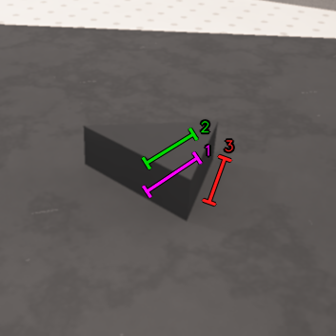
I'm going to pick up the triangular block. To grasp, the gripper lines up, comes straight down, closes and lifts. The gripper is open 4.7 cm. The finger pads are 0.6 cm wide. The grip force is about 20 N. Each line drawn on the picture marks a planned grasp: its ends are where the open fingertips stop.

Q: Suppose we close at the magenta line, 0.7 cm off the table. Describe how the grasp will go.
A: A finger hits the triangular block on the way in.
